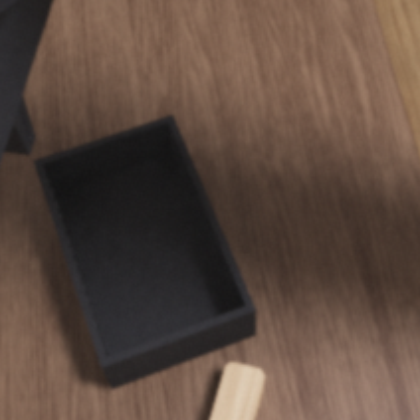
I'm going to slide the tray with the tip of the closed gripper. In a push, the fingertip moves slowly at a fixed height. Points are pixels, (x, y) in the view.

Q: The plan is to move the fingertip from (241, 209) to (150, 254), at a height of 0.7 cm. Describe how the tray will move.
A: It slides along with almost no turn.
